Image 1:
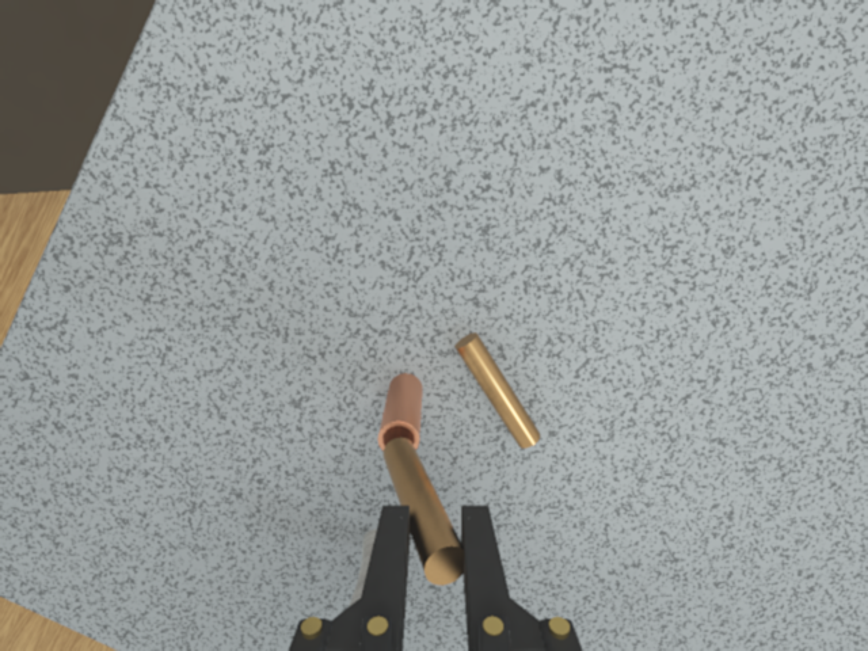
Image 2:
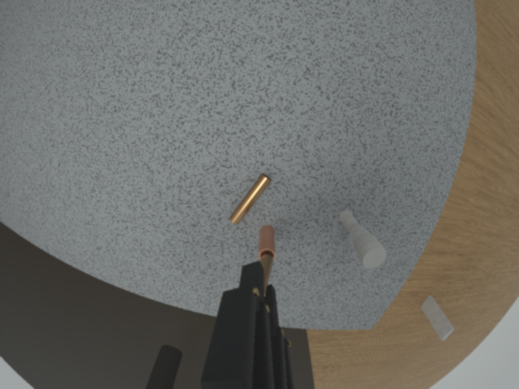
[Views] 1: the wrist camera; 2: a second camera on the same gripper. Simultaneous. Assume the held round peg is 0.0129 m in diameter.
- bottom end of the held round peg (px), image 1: (398, 452)
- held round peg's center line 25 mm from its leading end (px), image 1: (414, 488)
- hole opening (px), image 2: (266, 256)
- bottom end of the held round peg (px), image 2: (266, 260)
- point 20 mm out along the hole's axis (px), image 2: (266, 268)
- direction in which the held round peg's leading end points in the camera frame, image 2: [0.15, -0.09, 0.98]
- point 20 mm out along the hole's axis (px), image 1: (394, 468)
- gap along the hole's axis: 0.86 cm
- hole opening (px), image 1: (398, 440)
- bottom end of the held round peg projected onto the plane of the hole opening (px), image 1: (400, 441)
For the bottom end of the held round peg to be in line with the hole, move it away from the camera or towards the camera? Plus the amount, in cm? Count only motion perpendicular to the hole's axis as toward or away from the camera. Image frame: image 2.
0.08 cm away
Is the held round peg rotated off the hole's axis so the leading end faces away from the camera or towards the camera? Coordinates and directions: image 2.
away
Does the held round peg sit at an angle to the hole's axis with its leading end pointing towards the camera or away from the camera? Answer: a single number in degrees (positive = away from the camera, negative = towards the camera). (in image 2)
15
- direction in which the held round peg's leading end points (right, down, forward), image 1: [-0.28, -0.26, 0.92]
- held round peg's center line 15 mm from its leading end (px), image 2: (264, 267)
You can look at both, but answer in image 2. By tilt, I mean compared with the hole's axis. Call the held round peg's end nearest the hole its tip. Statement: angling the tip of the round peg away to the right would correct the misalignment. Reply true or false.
false
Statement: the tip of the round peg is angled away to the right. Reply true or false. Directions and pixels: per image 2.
true
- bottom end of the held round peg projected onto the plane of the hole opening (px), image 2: (266, 255)
